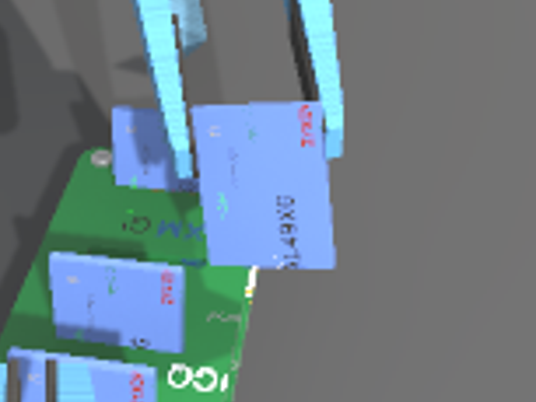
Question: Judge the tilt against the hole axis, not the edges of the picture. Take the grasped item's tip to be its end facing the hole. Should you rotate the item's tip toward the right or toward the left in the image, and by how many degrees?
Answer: Toward the left, 8°
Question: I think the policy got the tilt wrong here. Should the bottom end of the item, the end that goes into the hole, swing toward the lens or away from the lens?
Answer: away
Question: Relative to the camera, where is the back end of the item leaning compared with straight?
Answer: Away from the camera
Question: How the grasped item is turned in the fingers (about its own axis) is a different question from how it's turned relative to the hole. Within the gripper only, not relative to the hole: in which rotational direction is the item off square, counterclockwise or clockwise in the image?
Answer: Clockwise
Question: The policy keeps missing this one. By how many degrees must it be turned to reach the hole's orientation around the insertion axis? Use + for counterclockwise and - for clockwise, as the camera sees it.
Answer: 9°
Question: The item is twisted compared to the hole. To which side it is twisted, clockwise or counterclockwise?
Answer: Clockwise
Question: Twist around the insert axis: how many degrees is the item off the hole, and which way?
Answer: 9°, clockwise
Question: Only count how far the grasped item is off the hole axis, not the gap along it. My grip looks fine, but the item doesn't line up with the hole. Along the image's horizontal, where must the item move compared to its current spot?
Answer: To the left of it.
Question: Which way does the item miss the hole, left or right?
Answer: right
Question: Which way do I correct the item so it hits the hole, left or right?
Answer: left
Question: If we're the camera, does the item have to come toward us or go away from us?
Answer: away from us
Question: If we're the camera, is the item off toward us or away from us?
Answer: toward us
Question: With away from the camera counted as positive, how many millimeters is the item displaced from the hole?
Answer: -9.8 mm
